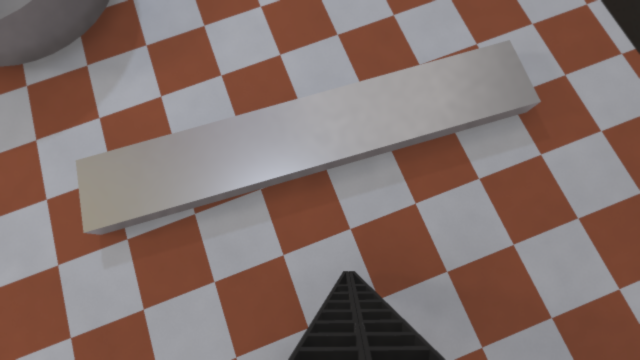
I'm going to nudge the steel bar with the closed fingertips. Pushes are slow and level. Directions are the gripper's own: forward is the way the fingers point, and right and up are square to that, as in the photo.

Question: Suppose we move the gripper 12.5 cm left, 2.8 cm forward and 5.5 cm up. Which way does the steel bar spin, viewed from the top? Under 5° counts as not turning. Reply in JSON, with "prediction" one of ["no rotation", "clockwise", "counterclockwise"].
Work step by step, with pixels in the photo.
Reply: The push goes from (348, 277) to (122, 167).
In the photo, it goes mostly left.
The center of mass is at (309, 135).
The push's line passes below the center of mass.
Pushing left, below the center of mass, turns it clockwise.
Answer: {"prediction": "clockwise"}
